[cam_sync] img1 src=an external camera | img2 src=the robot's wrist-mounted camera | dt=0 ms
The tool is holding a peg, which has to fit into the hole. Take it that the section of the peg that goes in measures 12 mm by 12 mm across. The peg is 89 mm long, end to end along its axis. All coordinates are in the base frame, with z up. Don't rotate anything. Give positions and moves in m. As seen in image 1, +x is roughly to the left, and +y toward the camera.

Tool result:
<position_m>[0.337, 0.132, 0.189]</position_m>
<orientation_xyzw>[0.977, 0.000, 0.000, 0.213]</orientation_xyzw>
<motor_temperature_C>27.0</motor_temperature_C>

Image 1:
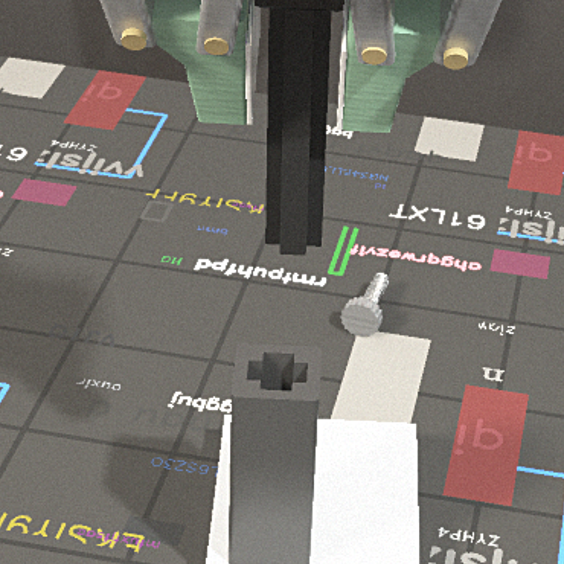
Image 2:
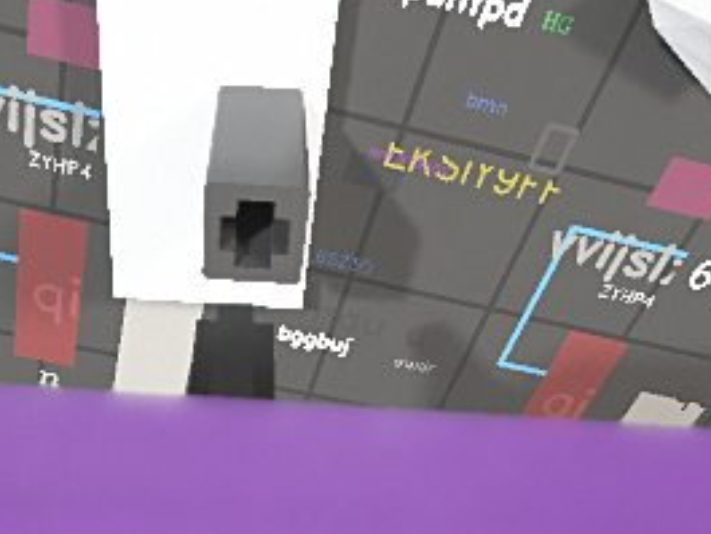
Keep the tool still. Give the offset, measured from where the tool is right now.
[0.000, 0.000, 0.000]

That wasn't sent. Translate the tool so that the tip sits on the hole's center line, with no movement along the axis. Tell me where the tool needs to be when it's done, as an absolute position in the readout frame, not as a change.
[0.340, 0.130, 0.189]
